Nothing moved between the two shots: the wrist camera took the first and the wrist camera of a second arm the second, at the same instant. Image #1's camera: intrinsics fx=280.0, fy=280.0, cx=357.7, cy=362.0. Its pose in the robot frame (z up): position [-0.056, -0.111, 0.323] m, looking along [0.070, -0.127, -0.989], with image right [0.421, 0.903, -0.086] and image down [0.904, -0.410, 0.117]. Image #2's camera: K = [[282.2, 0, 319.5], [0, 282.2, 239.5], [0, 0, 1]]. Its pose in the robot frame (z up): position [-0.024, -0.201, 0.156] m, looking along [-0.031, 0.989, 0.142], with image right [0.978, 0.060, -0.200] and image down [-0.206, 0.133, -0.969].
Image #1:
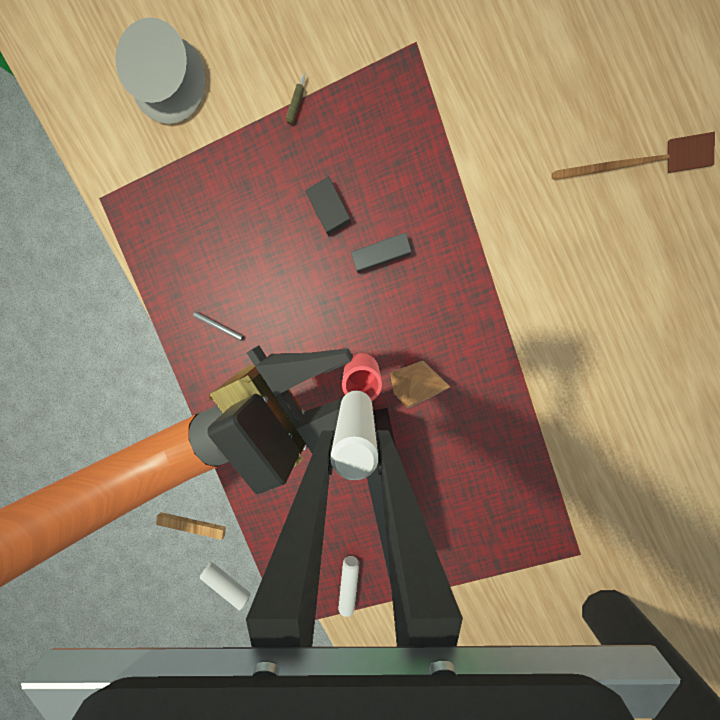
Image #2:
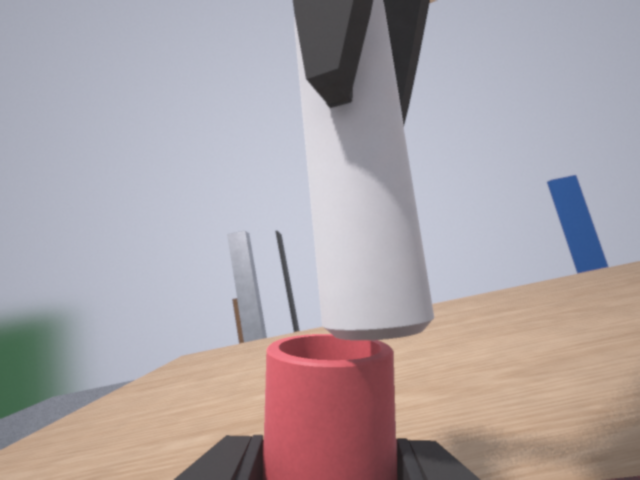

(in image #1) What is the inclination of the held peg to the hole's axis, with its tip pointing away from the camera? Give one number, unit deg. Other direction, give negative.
6
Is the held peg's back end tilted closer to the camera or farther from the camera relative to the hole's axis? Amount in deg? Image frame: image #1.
closer, 6°
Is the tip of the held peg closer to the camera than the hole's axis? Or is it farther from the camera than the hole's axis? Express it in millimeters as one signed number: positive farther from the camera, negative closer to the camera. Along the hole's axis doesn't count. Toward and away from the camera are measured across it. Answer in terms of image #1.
11.7
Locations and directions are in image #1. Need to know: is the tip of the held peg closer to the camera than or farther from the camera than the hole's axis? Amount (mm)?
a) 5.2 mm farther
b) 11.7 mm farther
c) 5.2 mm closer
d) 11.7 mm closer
b
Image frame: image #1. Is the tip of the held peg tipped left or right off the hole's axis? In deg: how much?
right, 1°
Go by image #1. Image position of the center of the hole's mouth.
x=362, y=385
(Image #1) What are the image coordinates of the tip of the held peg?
x=356, y=404
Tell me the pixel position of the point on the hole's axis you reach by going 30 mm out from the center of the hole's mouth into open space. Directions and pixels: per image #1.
x=362, y=405
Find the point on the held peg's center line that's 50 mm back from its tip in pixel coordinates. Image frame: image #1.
x=355, y=440
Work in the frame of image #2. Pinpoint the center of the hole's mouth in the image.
x=329, y=345
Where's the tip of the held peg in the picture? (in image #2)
x=377, y=331
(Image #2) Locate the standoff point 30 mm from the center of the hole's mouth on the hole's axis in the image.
x=329, y=207
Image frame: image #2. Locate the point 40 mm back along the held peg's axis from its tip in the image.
x=352, y=132
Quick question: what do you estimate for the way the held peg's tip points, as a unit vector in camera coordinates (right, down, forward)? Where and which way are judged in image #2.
[0.10, 0.98, -0.17]
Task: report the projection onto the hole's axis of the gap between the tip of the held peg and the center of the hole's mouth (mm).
4.5 mm
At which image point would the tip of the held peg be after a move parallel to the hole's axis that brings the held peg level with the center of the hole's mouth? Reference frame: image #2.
x=378, y=357
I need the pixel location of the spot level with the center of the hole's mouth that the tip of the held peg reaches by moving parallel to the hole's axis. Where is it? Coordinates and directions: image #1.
x=356, y=401
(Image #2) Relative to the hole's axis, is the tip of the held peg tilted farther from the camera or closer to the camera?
closer
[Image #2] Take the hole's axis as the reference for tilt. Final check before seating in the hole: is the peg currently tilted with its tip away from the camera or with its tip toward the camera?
It is tilted with its tip 2° toward the camera.
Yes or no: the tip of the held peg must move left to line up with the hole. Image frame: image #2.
yes
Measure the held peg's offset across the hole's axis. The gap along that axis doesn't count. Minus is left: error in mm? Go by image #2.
9.4 mm
